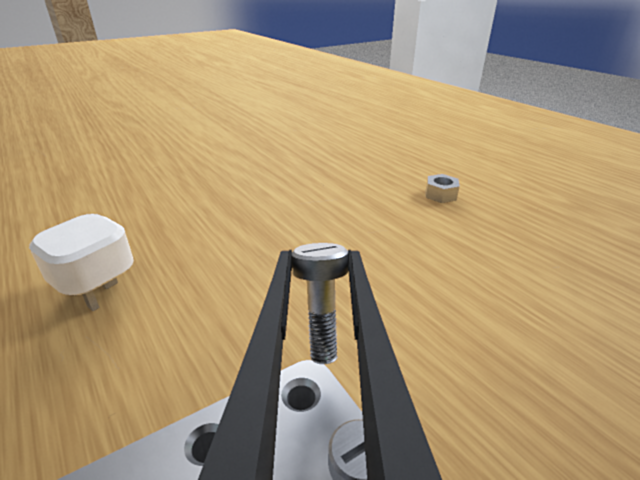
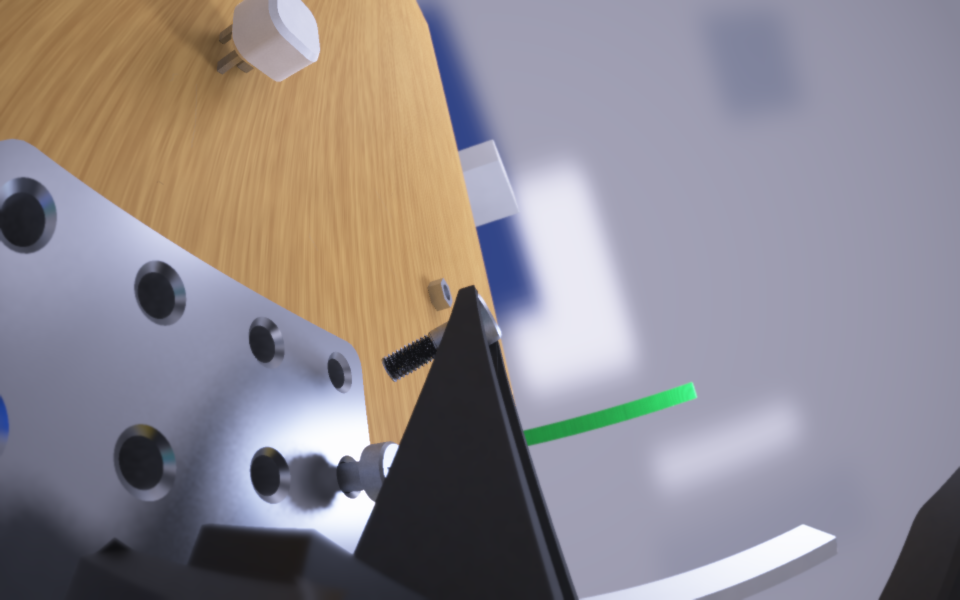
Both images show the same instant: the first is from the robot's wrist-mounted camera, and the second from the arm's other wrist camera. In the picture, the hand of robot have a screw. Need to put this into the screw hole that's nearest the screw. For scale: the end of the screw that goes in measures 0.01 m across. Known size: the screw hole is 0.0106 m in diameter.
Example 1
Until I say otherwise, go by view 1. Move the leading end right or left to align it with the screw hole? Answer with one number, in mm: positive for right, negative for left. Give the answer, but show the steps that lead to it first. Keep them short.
Leading end at [323, 357], screw hole at [301, 394]
Gap along the axis ≈ 13.8 mm
Pushed straight in, it lands at [323, 382]
Its miss has a component of 22.7 px right
Scale that way ≈ 2.69 px/mm
Offset = 22.7 / 2.69 = 8.4 mm
Final answer: -8.4
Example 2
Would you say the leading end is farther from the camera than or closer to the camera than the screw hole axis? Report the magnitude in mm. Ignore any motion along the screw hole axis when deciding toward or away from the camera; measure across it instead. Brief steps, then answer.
View 1: leading end at [323, 357], screw hole at [301, 394]
View 2: leading end at [388, 370], screw hole at [340, 372]
Let g be the gap along the axis, d the offset away from view 1's camera, and s the offset to the right in view 1
s ≈ 8.5 mm
In view 1 it looks 11.7 mm out along the axis: 0.58 g + 0.81 d - 0.04 s = 11.7
In view 2 it looks 16.5 mm out along the axis: 0.84 g + 0.42 d + 0.34 s = 16.5
Solving: g = 13.7 mm, d = 5.1 mm
Final answer: farther, 5.1 mm
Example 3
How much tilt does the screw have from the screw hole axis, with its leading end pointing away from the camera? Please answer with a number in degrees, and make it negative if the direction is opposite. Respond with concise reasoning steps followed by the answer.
If it were straight, the screw would be seen about 40° from end-on
It's seen about 60° from end-on
Its rear end leans 60 - 40 = 20° farther from the camera, so its leading end points closer to the camera
Final answer: -20
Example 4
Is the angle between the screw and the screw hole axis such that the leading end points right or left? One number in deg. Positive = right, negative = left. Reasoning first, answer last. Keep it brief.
Leading end at [323, 357]
30 mm back along its center line: [320, 278]
If it were straight, that would be at [324, 294]
The difference has a component of 2.5 px left
At about 3.03 px/mm, that's 2.5 / 3.03 = 0.8 mm
Its rear end leans asin(0.8 / 30) = 2° that way, so its leading end points right
Final answer: +2
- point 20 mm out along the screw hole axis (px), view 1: [299, 357]
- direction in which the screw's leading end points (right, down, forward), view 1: [0.04, 0.97, 0.24]
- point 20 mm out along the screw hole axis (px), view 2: [390, 359]
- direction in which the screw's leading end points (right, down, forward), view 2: [-0.87, 0.49, -0.09]
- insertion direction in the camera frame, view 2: [-0.94, 0.28, 0.19]
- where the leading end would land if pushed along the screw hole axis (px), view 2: [355, 378]
